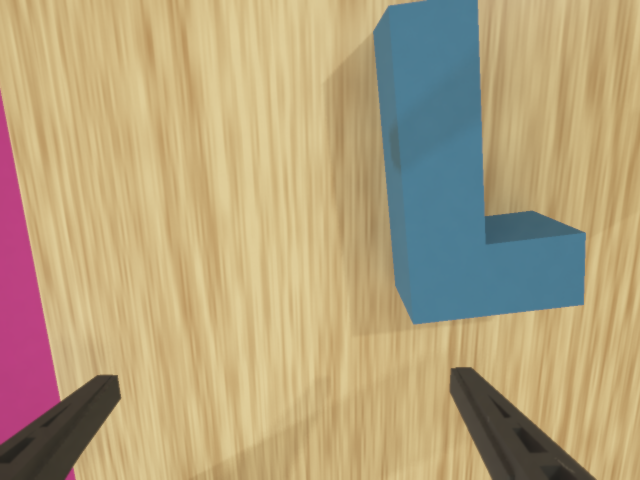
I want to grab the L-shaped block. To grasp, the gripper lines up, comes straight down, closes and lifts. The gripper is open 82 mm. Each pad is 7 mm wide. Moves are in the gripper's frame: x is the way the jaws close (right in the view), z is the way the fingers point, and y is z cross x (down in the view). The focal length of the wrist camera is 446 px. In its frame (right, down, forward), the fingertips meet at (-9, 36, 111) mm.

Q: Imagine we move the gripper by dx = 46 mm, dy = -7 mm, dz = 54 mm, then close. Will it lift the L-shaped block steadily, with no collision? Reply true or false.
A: false
